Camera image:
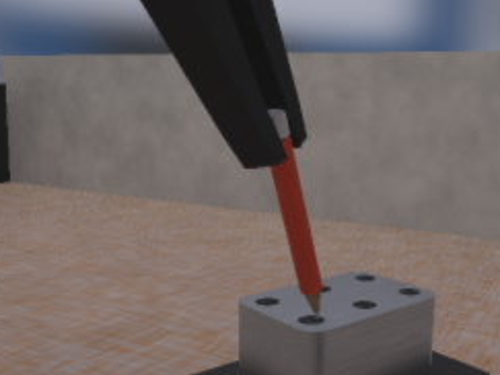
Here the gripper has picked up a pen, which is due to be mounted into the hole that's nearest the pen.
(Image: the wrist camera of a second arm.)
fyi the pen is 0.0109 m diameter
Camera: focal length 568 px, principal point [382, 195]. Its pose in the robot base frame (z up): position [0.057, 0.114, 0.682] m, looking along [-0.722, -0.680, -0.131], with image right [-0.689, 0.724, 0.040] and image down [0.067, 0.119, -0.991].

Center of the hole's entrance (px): [311, 320]
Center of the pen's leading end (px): [318, 317]
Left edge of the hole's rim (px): [297, 320]
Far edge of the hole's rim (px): [311, 315]
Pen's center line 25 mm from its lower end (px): [308, 276]
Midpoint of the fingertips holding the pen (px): [278, 155]
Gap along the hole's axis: 2.8 mm
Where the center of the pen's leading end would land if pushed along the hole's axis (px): [318, 323]
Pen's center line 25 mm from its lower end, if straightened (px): [319, 267]

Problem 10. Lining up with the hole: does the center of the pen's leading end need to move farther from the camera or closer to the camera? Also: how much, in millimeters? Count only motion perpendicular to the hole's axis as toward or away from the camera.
Can't tell exactly from this view: somewhere between 3.0 mm farther and 15.0 mm farther. I'd look again from closer, or from another side.

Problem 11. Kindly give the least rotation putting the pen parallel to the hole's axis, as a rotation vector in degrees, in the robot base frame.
[8, -22, 0]

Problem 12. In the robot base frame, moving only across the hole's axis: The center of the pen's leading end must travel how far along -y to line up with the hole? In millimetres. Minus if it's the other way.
+5.8

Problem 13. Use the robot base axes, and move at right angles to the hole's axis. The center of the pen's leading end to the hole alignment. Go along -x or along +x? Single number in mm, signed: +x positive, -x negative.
-0.6

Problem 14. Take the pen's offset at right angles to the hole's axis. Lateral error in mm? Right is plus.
3.3 mm

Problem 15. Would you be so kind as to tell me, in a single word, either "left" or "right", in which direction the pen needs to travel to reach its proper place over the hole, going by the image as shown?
left

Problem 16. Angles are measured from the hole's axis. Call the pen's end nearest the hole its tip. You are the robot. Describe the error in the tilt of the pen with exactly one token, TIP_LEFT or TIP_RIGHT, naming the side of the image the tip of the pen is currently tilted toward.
TIP_RIGHT

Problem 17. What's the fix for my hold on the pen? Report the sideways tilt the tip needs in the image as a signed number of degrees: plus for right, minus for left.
-11°

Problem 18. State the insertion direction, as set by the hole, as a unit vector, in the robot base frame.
[0.00, 0.00, -1.00]

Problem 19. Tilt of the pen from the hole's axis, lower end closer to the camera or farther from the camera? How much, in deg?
21° farther

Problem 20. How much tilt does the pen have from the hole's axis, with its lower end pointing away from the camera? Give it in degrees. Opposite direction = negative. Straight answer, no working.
+21

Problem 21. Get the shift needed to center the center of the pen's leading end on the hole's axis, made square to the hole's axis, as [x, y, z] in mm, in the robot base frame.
[-0.6, -5.8, 0.0]
